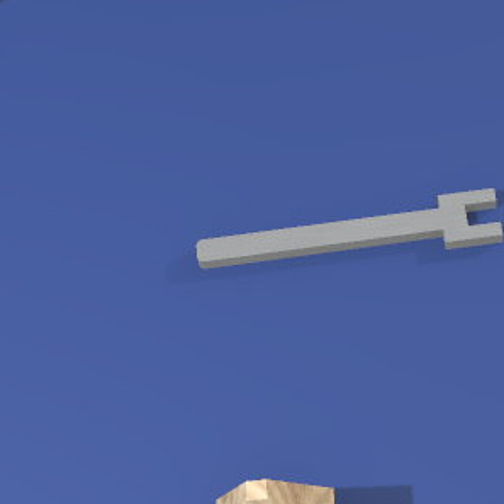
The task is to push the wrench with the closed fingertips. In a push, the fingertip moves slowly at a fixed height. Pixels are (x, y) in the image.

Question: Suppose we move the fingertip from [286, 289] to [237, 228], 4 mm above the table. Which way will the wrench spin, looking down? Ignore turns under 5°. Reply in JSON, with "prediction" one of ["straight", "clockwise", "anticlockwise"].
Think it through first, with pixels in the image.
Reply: In the image, it goes mostly up.
The center of mass is at [363, 232].
The push's line passes left of the center of mass.
Pushing up, left of the center of mass, turns it clockwise.
Answer: {"prediction": "clockwise"}
